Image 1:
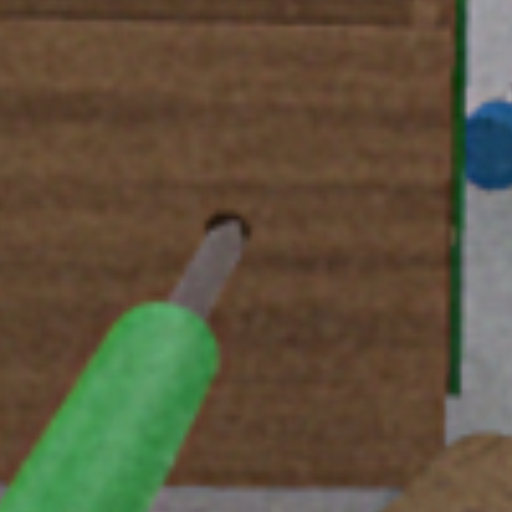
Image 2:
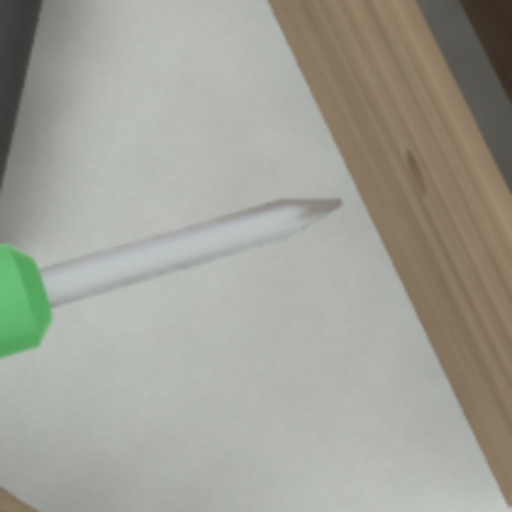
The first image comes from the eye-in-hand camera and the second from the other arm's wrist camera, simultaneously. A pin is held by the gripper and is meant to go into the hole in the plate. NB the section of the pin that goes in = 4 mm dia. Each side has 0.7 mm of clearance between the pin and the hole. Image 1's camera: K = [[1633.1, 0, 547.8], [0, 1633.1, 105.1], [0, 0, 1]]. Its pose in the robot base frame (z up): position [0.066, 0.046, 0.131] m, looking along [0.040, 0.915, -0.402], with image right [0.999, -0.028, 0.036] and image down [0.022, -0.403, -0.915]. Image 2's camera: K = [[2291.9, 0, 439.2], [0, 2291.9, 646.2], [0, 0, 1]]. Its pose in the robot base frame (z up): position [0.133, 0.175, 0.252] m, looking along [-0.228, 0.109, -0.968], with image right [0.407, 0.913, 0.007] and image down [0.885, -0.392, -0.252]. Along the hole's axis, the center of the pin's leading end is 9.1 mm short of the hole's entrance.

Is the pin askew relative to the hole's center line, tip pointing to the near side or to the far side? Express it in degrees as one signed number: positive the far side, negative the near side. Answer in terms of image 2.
+4
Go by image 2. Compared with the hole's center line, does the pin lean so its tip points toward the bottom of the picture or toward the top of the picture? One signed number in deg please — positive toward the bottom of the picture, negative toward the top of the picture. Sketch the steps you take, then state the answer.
Tip at (341, 202)
30 mm back along its center line: (47, 288)
If it were straight, that would be at (57, 317)
The difference has a component of 30.5 px toward the top of the picture
At about 10.58 px/mm, that's 30.5 / 10.58 = 2.9 mm
Its tail end leans asin(2.9 / 30) = 6° that way, so its tip points toward the bottom of the picture
=> +6
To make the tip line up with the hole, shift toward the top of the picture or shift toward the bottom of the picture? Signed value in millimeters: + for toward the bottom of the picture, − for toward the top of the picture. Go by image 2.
+0.1
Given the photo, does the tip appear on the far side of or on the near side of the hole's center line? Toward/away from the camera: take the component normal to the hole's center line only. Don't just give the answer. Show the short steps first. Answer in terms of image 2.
Image 2: tip at (341, 202), hole at (416, 173)
Image 1: tip at (236, 222), hole at (227, 231)
Let g be the gap along the axis, d the offset away from image 2's camera, and s the offset downward in image 2
s ≈ -0.1 mm
In image 2 it looks 7.8 mm out along the axis: 0.98 g + 0.18 d = 7.8
In image 1 it looks -1.2 mm out along the axis: 0.49 g + 0.86 d + 0.1 s = -1.2
Solving: g = 9.2 mm, d = -6.6 mm
=> near side
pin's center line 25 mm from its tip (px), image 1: (182, 319)
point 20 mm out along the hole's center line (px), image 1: (199, 320)
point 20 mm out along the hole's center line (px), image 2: (234, 246)
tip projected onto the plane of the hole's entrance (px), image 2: (426, 167)
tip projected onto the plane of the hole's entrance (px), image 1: (247, 186)
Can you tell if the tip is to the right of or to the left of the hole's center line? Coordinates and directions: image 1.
right
